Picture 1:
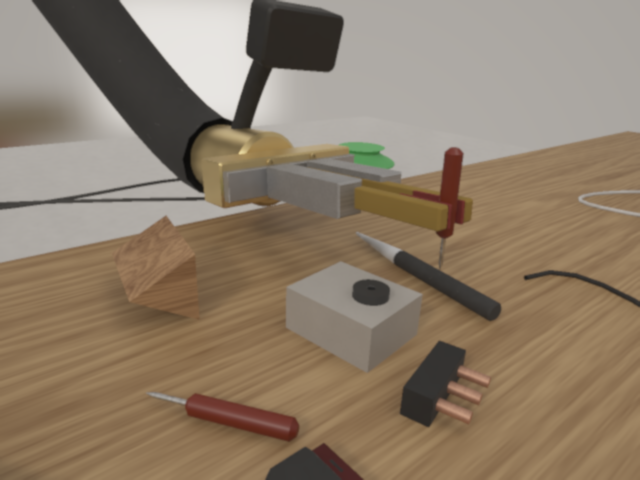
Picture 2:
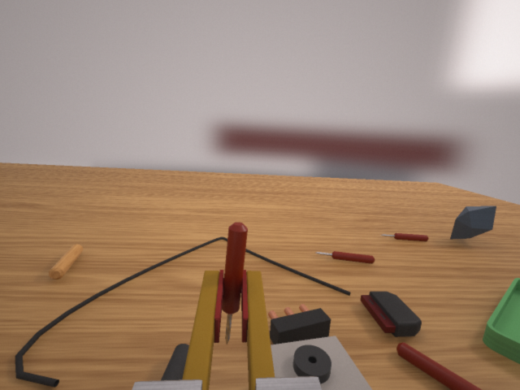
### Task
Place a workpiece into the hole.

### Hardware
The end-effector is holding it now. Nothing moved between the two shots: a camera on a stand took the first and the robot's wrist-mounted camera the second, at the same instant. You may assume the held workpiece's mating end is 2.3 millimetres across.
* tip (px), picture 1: [439, 269]
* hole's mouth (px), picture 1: [371, 287]
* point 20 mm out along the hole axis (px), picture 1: [375, 247]
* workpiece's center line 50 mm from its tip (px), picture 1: [451, 170]
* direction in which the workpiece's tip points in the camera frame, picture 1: [0.00, 0.91, 0.42]
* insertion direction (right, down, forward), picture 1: [-0.04, 0.92, 0.39]
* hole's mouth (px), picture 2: [312, 359]
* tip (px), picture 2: [226, 344]
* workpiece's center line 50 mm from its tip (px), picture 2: [236, 246]
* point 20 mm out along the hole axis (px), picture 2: [317, 321]
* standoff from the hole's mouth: 1 mm
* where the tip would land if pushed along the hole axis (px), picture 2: [226, 346]
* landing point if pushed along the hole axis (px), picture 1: [439, 272]

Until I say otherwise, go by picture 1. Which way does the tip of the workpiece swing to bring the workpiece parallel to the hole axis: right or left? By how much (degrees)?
left, 2°

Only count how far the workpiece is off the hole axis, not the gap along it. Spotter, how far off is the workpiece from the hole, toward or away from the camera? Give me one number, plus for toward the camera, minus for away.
-26 mm

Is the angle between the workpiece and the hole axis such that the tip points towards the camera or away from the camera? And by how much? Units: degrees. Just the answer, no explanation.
away, 2°
